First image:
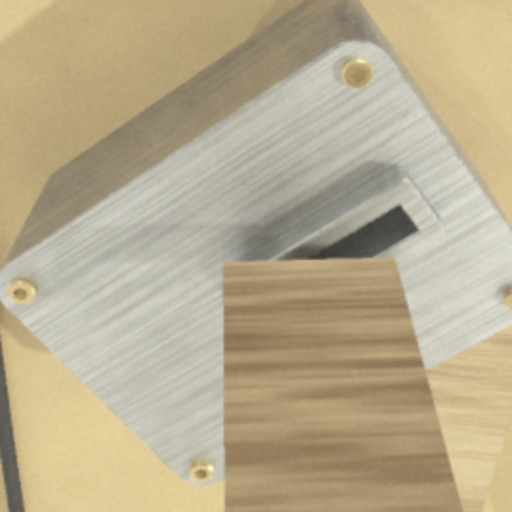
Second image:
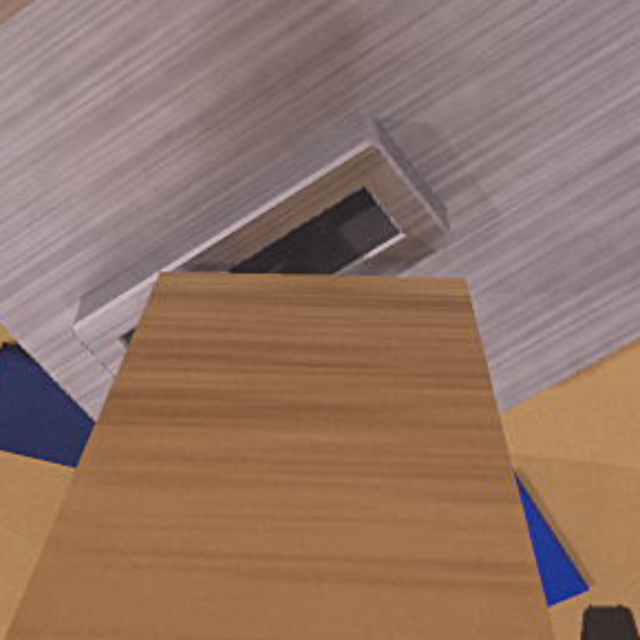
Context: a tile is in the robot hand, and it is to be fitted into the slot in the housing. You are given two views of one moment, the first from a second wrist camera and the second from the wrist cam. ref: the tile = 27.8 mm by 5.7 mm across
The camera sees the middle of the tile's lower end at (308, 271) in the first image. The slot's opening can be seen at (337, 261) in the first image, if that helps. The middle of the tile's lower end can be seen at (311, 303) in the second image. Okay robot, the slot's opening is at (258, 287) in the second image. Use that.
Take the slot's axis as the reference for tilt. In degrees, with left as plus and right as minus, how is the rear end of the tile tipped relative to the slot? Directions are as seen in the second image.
+3°
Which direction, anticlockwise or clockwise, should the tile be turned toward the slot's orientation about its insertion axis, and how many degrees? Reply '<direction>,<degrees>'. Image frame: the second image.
anticlockwise,36
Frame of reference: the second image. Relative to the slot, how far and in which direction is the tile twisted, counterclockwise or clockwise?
It's twisted 36° clockwise.
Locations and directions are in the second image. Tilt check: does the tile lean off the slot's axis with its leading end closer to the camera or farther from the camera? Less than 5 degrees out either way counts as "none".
farther
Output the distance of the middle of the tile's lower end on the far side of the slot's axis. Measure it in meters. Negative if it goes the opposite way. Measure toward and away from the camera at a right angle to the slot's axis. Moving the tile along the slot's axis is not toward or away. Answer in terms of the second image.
-0.0002
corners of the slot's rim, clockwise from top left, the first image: (257, 290), (399, 205), (418, 231), (278, 313)
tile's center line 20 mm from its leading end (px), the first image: (323, 382)
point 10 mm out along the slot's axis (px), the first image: (344, 300)
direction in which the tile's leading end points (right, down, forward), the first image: [-0.04, -0.54, 0.84]
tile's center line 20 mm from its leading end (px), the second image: (302, 418)
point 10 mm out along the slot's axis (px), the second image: (254, 358)
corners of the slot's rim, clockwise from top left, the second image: (121, 338), (364, 188), (401, 234), (160, 380)
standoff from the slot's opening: 0.0025 m
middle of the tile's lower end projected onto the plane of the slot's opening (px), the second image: (311, 287)
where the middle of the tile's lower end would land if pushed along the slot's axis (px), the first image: (307, 261)
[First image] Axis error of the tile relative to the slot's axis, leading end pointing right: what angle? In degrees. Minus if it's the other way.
0
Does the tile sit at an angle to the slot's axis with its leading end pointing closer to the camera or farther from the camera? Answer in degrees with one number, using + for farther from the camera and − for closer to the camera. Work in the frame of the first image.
-13
